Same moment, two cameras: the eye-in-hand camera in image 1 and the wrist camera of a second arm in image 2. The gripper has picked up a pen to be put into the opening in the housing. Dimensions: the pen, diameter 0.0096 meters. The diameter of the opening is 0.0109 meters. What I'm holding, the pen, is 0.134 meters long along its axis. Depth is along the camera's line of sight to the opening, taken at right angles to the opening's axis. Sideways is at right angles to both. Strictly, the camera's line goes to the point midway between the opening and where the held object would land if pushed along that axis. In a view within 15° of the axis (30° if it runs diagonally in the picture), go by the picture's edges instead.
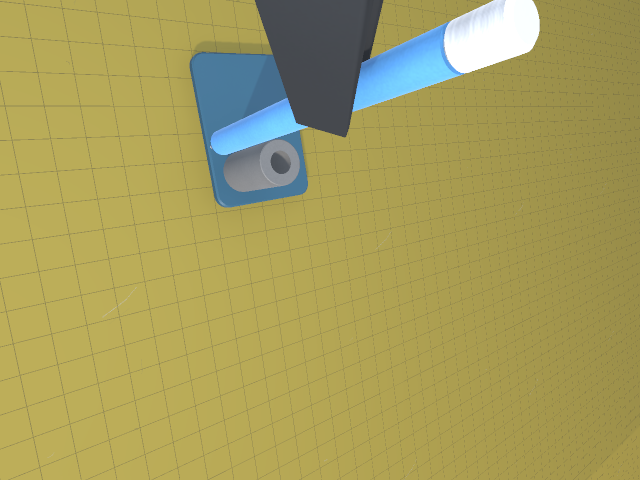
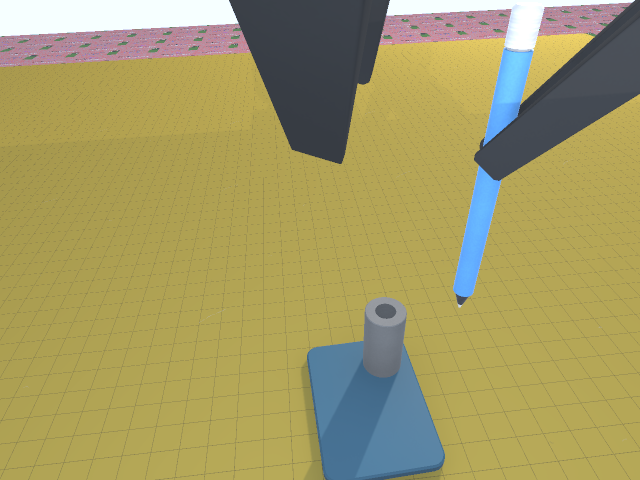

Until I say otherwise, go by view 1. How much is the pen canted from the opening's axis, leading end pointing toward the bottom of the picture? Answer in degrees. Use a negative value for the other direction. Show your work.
Leading end at (211, 147)
50 mm back along its center line: (270, 123)
If it were straight, that would be at (271, 122)
The difference has a component of 0.0 px toward the top of the picture
At about 3.3 px/mm, that's 0.0 / 3.3 = 0.0 mm
Its tail end leans asin(0.0 / 50) = 0° that way
Answer: 0
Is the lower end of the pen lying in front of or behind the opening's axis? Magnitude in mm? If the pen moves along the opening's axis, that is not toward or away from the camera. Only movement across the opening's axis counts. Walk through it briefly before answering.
View 1: leading end at (211, 147), opening at (280, 162)
View 2: leading end at (459, 307), opening at (385, 311)
Let g be the gap along the axis, d the offset away from view 1's camera, and s the offset downward in view 1
s ≈ -14.8 mm
In view 1 it looks -25.8 mm out along the axis: 0.52 g + 0.85 d + 0.06 s = -25.8
In view 2 it looks 5.6 mm out along the axis: 0.7 g - 0.33 d + 0.63 s = 5.6
Solving: g = 5.8 mm, d = -32.9 mm
Answer: 32.9 mm in front
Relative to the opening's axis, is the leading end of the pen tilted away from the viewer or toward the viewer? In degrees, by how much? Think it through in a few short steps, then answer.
If it were straight, the pen would be seen about 24° from end-on
It's seen about 23° from end-on
Its tail end leans 24 - 23 = 1° toward the viewer, so its leading end points away from the viewer
Answer: 1 degree away
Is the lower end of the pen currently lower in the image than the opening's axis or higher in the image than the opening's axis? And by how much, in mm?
14.8 mm higher
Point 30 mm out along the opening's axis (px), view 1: (318, 153)
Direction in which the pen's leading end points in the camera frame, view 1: [-0.57, -0.02, 0.82]
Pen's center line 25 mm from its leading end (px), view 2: (468, 268)
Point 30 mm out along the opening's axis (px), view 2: (389, 266)
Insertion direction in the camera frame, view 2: [0.03, 0.80, 0.60]
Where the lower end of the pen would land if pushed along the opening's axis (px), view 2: (457, 315)
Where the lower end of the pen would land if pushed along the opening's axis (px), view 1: (206, 149)
